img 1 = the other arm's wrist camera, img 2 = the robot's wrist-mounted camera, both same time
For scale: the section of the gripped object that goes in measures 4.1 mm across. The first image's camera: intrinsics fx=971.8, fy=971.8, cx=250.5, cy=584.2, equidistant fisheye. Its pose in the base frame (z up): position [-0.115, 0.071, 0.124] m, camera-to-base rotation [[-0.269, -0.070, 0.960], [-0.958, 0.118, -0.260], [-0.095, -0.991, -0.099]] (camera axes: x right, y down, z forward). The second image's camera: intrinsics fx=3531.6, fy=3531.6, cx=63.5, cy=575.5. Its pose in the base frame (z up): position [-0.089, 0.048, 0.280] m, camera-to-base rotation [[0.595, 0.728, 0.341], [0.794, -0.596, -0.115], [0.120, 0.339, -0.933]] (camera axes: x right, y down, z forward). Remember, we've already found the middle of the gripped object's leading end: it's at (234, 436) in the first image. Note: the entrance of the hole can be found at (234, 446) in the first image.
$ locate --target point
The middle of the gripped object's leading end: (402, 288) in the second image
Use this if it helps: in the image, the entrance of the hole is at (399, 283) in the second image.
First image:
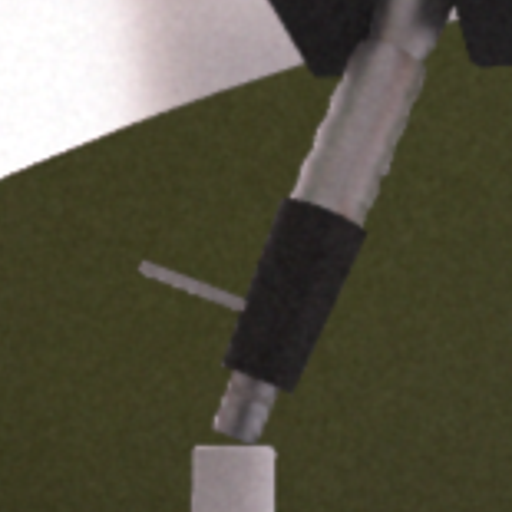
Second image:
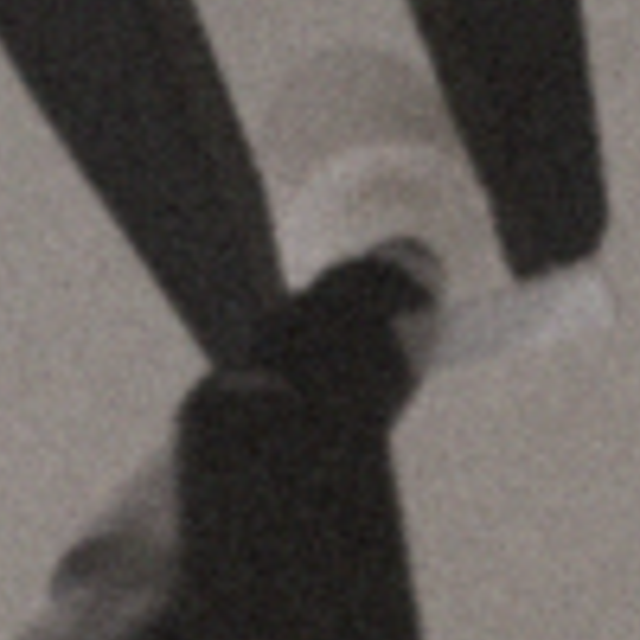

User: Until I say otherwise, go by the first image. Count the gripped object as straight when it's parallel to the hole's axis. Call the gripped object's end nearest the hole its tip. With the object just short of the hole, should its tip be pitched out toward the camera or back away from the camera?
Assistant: Out toward the camera
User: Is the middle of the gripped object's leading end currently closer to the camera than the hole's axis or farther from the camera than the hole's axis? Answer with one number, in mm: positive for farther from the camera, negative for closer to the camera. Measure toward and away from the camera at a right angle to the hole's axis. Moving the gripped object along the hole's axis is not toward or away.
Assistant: 0
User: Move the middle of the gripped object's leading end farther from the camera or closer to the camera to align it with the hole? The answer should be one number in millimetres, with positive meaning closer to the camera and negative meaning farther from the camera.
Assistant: 0
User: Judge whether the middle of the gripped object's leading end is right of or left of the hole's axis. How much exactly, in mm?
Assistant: 0 mm
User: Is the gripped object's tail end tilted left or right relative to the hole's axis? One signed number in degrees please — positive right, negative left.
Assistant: +21
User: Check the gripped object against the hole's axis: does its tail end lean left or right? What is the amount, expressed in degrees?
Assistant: Right, 21°
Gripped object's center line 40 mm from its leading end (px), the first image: (406, 24)
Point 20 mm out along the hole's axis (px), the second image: (445, 425)
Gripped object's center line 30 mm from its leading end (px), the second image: (185, 545)
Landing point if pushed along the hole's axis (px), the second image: (400, 282)
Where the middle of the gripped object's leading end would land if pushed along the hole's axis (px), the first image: (233, 446)
